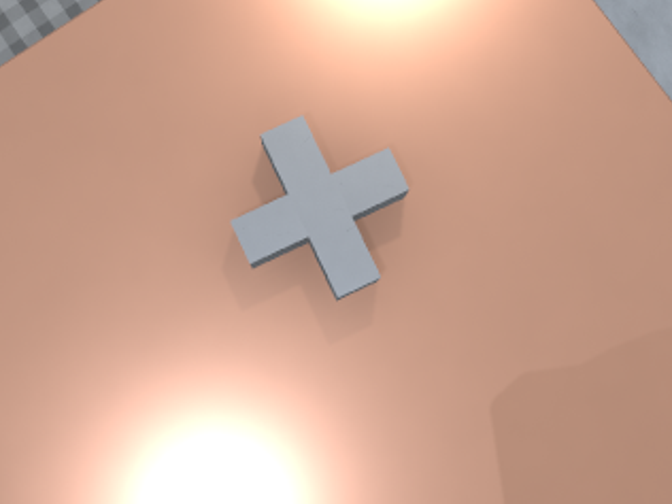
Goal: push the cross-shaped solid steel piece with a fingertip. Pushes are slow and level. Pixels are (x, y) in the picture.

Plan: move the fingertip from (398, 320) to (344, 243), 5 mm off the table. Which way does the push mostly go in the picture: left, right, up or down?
up

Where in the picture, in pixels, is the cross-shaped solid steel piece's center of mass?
(319, 209)

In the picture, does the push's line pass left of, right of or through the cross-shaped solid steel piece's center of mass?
Through it

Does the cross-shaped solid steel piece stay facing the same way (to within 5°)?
Yes.
